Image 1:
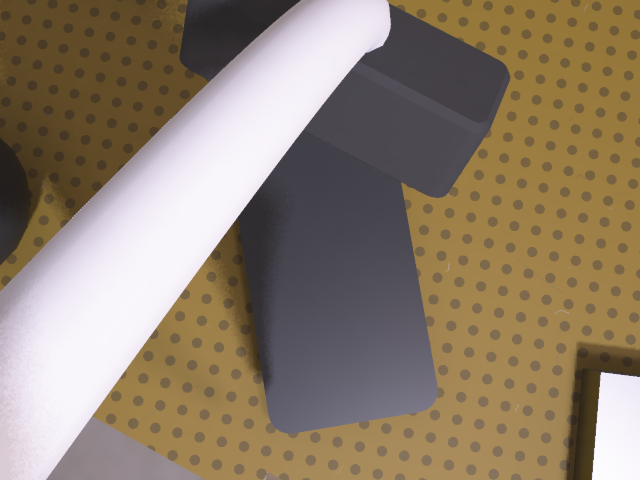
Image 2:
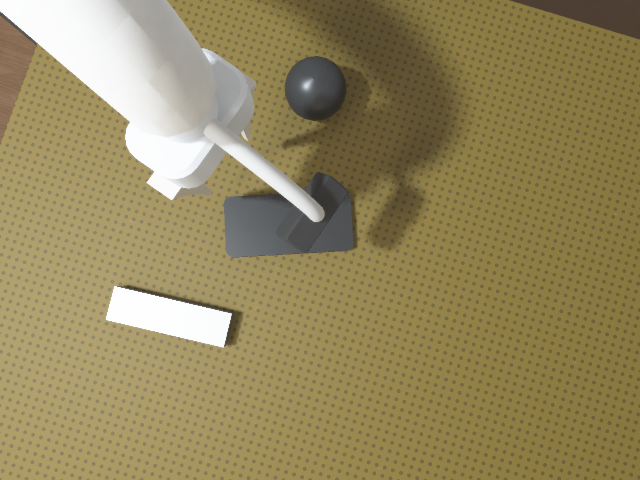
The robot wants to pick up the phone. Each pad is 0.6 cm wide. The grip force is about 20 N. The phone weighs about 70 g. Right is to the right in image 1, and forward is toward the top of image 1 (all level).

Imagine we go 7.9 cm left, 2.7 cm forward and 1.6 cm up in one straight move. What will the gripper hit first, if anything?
Nothing
